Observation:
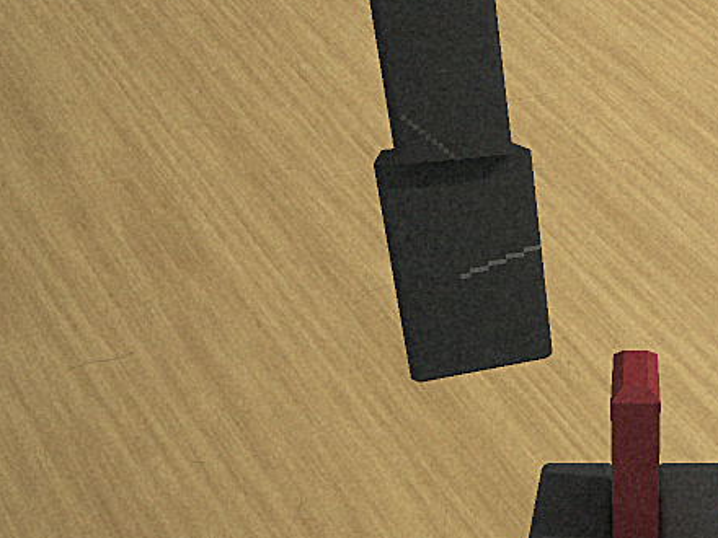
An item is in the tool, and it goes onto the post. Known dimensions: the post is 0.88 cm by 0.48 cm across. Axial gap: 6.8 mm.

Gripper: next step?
Swing the item's rear end 2° right and 9° toward the camera, pivoting on its leading end. Roll it 19° clockwise, as seen from its rear end. Move the item 14.6 mm right and 4.0 mm away from the camera. Then guide it straight on.

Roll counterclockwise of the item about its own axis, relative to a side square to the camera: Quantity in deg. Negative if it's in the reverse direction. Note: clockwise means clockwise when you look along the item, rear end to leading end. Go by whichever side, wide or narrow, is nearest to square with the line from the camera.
3

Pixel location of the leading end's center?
(476, 338)

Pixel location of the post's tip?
(635, 367)

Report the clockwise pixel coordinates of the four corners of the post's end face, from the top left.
(624, 350), (646, 350), (647, 385), (623, 385)

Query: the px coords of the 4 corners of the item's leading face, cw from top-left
(410, 321), (523, 303), (554, 358), (411, 385)

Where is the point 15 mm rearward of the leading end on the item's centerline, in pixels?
(451, 166)

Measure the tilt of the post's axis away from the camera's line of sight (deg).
57

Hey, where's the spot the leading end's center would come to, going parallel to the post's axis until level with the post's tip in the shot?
(483, 402)

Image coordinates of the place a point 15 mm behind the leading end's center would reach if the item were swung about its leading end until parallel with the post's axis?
(456, 171)
